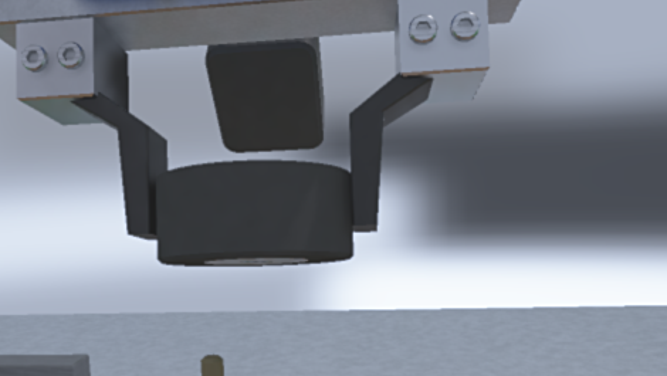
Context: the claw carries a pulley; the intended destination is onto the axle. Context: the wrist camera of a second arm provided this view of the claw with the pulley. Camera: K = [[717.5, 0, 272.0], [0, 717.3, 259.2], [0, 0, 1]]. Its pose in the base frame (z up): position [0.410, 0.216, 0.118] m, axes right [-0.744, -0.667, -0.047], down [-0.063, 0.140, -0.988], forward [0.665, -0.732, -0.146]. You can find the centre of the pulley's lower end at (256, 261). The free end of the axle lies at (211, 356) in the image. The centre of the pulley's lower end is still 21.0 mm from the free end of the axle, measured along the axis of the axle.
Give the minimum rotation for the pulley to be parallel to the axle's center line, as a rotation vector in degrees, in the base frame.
[-10, -7, 0]

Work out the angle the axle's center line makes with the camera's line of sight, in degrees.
74

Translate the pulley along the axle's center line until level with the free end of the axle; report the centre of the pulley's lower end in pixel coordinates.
(261, 356)

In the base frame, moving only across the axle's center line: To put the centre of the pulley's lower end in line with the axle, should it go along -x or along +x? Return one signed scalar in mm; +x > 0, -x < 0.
9.2

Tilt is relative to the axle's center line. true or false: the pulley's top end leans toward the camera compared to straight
false

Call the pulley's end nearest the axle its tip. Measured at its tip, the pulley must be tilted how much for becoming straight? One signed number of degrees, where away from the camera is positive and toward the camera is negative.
+12°

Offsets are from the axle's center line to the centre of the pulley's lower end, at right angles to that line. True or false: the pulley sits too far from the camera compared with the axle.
False

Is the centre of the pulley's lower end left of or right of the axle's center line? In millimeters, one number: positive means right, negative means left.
10.9

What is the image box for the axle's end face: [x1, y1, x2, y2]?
[203, 354, 219, 358]

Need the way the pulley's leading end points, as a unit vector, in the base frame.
[-0.12, 0.17, -0.98]

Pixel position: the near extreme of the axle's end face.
(211, 358)

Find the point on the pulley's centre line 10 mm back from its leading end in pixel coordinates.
(255, 215)

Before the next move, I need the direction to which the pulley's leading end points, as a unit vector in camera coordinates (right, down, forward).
[0.03, 1.00, -0.06]

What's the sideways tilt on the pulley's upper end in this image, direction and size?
Right, 2°

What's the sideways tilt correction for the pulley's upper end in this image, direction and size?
Left, 2°
